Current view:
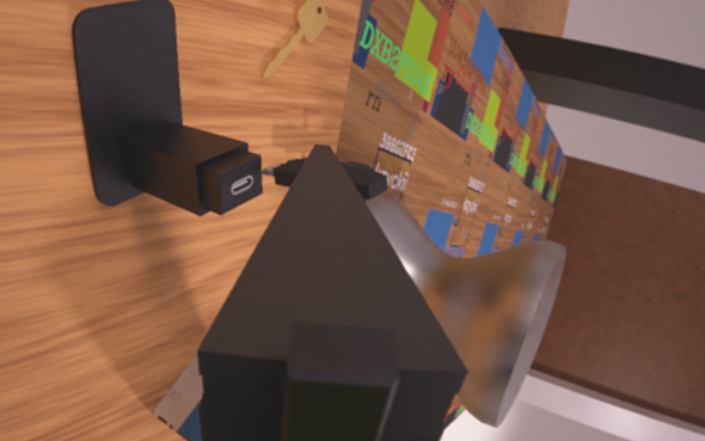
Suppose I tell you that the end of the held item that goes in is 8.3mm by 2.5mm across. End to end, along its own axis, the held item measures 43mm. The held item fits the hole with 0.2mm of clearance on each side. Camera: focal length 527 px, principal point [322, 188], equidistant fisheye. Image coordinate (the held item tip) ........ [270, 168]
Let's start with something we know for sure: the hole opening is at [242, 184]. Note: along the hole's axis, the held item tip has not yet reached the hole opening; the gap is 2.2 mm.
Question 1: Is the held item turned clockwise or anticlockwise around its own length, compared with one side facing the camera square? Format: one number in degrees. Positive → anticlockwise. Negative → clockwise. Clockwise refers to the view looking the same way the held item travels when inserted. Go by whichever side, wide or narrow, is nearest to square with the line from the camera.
+25
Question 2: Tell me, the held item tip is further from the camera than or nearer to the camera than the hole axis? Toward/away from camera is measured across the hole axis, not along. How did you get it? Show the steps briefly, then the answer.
Tip at [270, 168], hole at [242, 184]
Gap along the axis ≈ 2.2 mm
Pushed straight in, it lands at [265, 167]
Its miss has a component of 17.0 px further from the camera
Scale that way ≈ 1.94 px/mm
Offset = 17.0 / 1.94 = 8.8 mm
So: Further
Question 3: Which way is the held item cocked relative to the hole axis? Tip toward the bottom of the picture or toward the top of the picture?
Down
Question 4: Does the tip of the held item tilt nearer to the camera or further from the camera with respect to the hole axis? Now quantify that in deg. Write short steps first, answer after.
If it were straight, the held item would be seen about 52° from end-on
It's seen about 44° from end-on
Its back end leans 52 - 44 = 8° nearer to the camera, so its tip points further from the camera
So: Further, 8°
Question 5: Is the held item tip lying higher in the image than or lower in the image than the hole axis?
Higher
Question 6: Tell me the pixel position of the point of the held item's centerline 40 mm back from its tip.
[369, 185]
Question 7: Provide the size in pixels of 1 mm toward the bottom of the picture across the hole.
3.1
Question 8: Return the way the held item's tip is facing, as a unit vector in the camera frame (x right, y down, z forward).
[-0.75, -0.14, 0.65]
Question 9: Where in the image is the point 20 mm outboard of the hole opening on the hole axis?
[291, 201]
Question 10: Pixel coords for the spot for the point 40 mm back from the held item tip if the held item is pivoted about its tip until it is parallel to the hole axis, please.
[376, 201]
